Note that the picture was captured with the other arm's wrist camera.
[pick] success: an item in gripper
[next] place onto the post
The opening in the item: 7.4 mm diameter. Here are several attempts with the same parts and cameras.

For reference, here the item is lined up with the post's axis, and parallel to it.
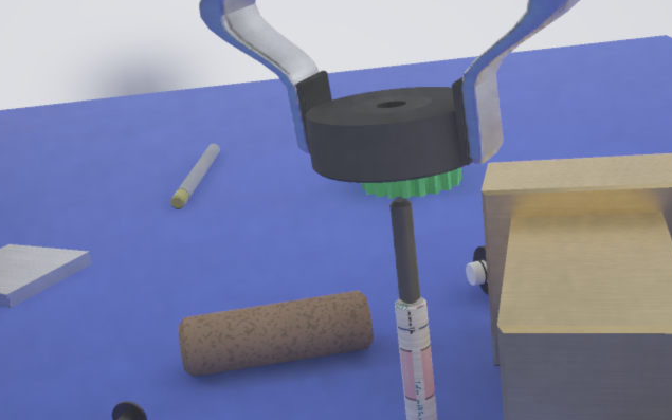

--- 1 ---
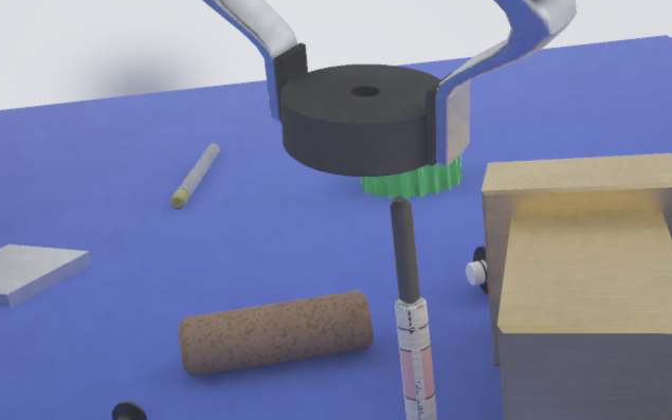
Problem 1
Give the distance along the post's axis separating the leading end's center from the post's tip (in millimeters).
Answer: 13.7
